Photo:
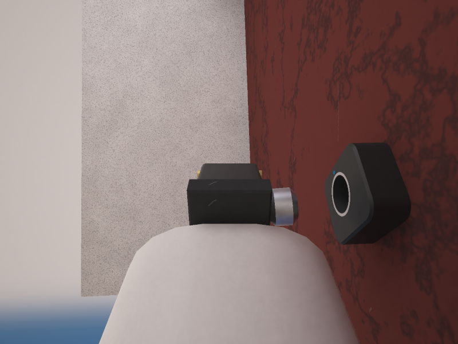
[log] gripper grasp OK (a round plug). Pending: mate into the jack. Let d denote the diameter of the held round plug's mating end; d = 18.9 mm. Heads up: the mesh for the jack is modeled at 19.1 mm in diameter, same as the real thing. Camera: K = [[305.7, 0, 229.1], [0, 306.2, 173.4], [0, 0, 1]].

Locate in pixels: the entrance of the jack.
(340, 194)
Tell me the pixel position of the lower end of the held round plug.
(296, 205)
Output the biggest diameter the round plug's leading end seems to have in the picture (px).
26 px
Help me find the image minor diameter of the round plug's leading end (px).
3 px
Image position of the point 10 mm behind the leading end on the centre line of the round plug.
(276, 207)
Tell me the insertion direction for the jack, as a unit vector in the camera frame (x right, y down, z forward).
[1.00, -0.03, 0.05]
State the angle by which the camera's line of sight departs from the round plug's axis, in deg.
83°
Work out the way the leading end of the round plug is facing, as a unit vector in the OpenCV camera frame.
[0.99, -0.08, -0.08]
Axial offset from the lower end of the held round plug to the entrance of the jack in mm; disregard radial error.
21.6 mm
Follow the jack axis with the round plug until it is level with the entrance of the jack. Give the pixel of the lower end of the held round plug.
(338, 204)
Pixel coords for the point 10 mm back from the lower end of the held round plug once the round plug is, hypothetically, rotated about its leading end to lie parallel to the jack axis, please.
(276, 206)
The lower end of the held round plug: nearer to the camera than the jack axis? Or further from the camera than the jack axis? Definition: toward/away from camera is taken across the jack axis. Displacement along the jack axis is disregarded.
further
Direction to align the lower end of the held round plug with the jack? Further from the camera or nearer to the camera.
nearer
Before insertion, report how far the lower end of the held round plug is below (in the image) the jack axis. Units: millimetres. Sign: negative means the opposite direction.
5.1
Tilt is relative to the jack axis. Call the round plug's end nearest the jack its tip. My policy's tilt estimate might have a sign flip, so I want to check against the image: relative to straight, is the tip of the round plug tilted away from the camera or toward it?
The tip is tilted toward the camera.
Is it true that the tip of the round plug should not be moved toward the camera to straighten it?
Yes
